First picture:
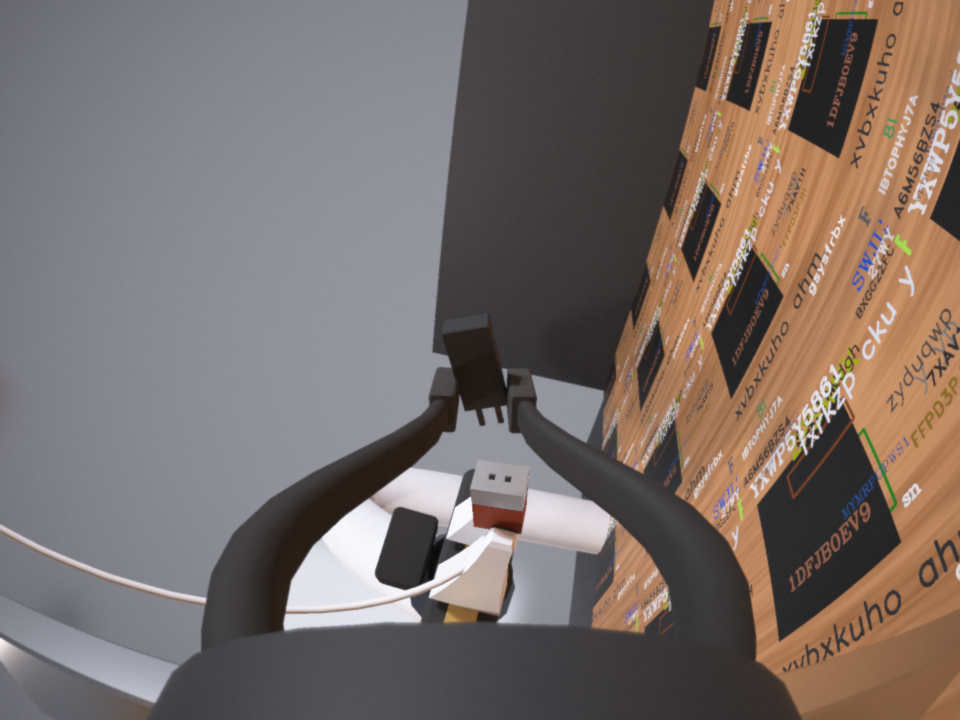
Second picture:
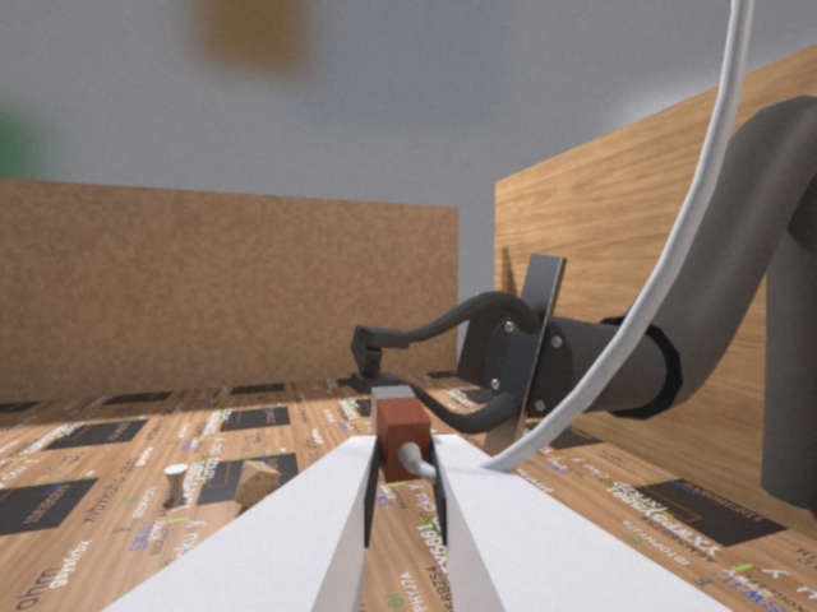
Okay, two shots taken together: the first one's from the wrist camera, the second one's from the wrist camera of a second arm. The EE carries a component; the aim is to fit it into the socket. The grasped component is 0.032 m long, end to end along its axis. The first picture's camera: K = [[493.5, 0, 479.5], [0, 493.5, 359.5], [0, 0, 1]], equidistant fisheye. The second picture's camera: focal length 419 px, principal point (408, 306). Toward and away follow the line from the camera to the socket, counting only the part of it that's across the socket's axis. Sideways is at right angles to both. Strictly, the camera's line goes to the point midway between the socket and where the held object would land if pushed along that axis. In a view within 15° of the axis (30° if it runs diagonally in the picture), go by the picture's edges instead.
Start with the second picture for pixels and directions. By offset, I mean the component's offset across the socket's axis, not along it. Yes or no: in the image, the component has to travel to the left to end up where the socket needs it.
Yes
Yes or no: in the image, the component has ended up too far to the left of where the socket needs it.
No
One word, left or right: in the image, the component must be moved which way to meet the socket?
left
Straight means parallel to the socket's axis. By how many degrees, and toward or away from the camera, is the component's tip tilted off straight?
12 degrees, away from the camera.
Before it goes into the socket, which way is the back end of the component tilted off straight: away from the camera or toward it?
The back end is tilted 12° toward the camera.
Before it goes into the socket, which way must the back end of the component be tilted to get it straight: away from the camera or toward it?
The back end must be tilted 12° away from the camera.
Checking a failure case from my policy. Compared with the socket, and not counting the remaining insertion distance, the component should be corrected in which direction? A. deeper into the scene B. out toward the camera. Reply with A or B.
A
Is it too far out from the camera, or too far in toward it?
Too far in toward the camera, 1.5 mm.
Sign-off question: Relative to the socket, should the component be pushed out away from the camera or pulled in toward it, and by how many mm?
Out away from the camera, 1.5 mm
